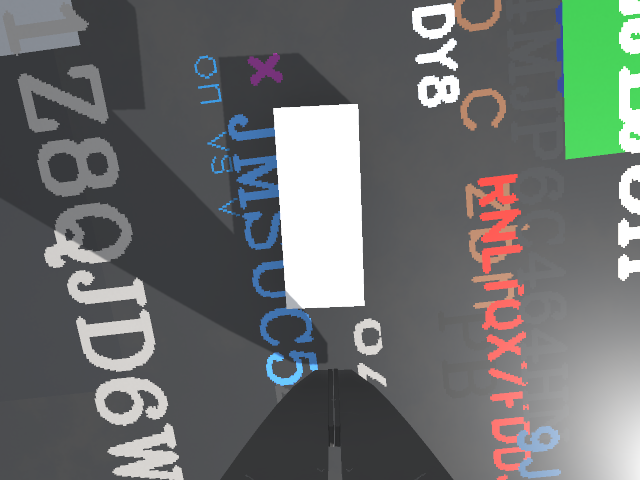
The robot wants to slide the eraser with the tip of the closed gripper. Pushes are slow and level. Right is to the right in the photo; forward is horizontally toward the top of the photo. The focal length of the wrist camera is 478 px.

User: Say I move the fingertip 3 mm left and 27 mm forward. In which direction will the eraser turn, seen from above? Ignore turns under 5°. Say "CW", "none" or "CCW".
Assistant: none
